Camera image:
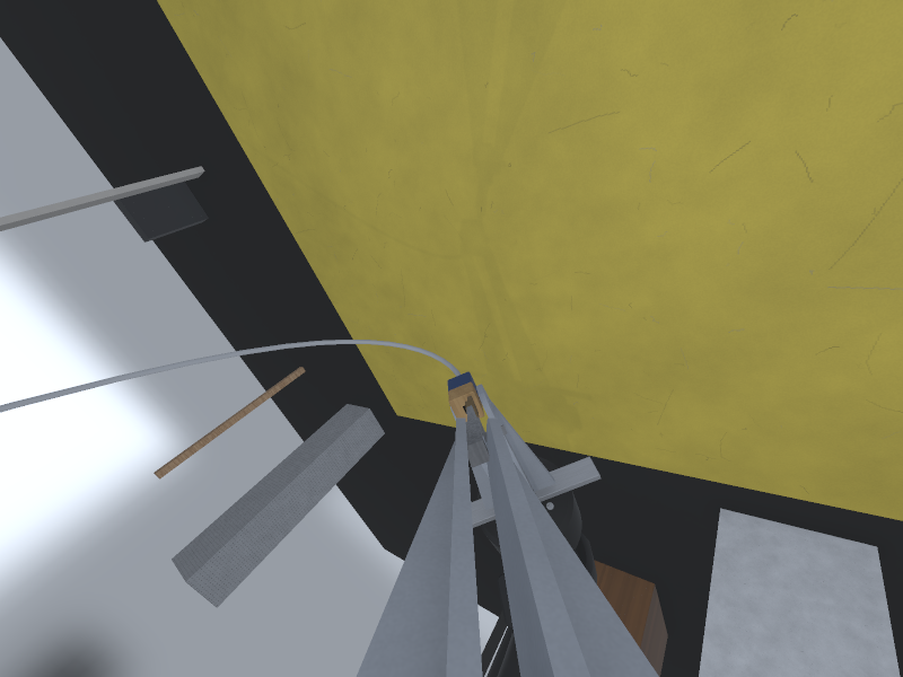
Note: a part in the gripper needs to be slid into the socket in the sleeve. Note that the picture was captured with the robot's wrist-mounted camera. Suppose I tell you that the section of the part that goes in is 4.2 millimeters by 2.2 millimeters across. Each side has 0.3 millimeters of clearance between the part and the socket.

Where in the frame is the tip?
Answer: (470, 399)
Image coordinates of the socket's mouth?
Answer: (466, 409)
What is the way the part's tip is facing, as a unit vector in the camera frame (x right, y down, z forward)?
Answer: [-0.02, -0.14, 0.99]
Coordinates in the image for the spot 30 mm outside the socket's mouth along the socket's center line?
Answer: (472, 445)
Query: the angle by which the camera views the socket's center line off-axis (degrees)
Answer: 30.3
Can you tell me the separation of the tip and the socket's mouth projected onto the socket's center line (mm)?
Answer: 1.8
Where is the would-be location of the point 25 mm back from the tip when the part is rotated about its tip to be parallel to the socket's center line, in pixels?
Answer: (476, 428)
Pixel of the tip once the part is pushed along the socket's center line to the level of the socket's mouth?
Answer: (470, 398)
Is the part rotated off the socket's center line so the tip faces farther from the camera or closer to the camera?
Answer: Farther
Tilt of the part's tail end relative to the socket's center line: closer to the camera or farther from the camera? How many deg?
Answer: 11.6° closer
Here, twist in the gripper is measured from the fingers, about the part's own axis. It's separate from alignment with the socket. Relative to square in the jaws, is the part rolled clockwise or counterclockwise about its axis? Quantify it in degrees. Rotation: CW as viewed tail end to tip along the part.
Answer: Unclear from this view: somewhere between 16.0° counterclockwise and 51.0° counterclockwise. I'd look again from closer, or from another side.
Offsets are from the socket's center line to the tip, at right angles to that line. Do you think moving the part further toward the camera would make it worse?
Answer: Yes
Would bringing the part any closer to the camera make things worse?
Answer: Yes
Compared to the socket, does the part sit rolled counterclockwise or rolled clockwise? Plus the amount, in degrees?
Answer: Can't tell exactly from this view: probably between 20.0° clockwise and 15.0° counterclockwise. A closer look or another angle would help.
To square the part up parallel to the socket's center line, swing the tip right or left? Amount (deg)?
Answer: 1.2° left
